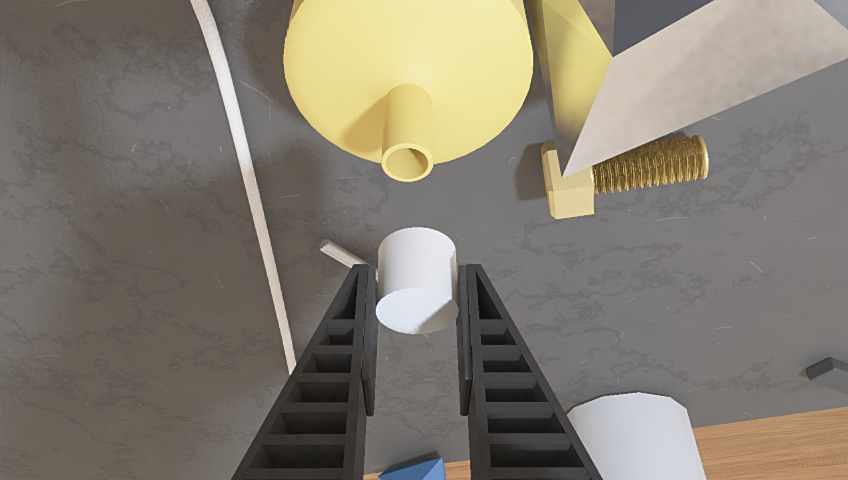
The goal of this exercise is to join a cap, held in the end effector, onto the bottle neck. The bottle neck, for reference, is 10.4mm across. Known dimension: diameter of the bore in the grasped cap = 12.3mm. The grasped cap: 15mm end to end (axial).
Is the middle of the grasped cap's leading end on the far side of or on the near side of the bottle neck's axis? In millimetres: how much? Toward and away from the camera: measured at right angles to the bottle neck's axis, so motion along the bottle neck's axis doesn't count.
far side, 12 mm

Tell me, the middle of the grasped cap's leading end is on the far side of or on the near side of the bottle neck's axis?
far side

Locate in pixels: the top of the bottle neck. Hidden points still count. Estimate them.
x=407, y=163

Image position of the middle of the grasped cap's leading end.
x=417, y=251

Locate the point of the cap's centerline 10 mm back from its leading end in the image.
x=417, y=292

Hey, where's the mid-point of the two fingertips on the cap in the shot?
x=417, y=286

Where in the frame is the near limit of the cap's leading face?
x=417, y=226

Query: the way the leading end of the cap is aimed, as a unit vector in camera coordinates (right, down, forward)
[-0.01, -0.77, 0.64]

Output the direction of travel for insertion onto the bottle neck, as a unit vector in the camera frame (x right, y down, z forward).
[-0.01, -0.76, 0.64]

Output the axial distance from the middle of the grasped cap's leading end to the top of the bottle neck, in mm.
13 mm

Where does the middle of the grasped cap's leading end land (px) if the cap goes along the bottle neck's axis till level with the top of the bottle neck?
x=417, y=205
